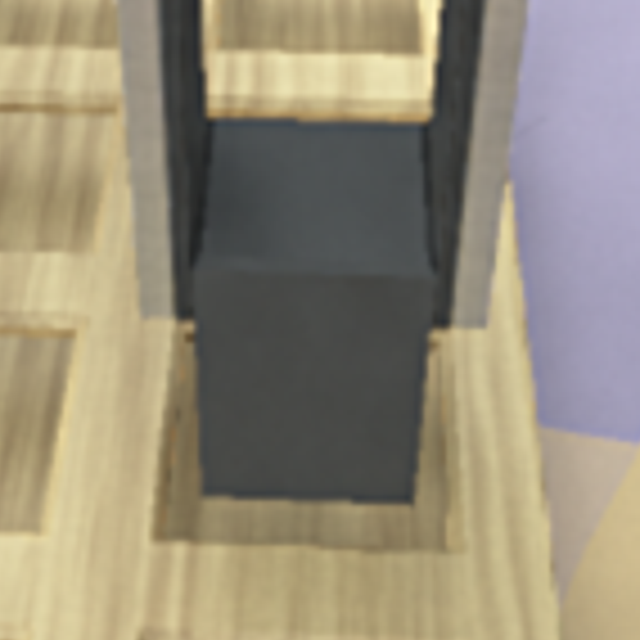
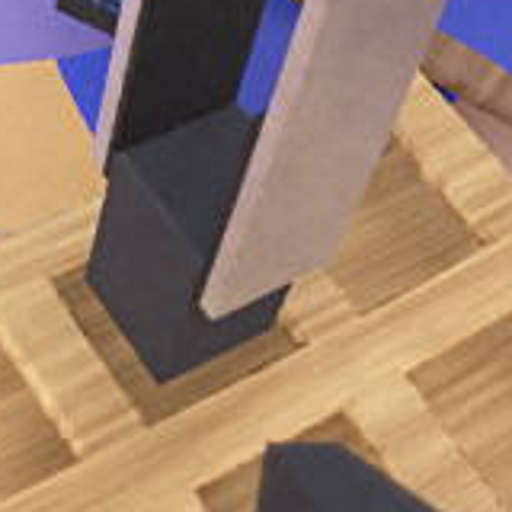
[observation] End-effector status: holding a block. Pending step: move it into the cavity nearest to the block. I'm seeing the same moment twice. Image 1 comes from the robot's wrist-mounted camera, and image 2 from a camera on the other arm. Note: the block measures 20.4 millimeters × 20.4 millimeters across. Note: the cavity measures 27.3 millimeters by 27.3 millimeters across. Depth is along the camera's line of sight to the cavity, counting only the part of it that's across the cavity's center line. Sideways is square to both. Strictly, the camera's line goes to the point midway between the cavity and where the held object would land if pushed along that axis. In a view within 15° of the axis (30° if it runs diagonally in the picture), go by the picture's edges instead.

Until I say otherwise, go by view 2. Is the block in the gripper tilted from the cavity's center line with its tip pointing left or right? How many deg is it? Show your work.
Tip at (177,306)
30 mm back along its center line: (218,185)
If it were straight, that would be at (218,185)
The difference has a component of 0.0 px right
At about 7.54 px/mm, that's 0.0 / 7.54 = 0.0 mm
Its upper end leans asin(0.0 / 30) = 0° that way
Final answer: 0°
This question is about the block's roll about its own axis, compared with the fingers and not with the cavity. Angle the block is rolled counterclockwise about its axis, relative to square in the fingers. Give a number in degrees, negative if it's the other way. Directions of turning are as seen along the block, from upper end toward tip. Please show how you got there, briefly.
Across its tip, its midline runs from (142,259) to (212,355)
Square in the fingers, that would run from (142,259) to (212,355)
So it's rolled about 0°
Final answer: 0
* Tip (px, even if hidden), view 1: (309,425)
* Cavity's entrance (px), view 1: (309,426)
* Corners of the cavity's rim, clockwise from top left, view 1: (184,324), (440,332), (452,543), (161,532)
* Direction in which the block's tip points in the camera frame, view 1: [0.02, 0.76, 0.66]
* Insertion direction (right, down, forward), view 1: [0.02, 0.76, 0.66]
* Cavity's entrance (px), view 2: (176,307)
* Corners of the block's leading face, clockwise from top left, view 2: (90,283), (193,235), (263,329), (159,382)
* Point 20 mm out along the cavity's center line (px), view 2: (203,229)
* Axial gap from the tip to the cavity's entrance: 0.1 mm
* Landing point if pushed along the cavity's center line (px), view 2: (176,307)
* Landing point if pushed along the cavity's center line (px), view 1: (309,426)
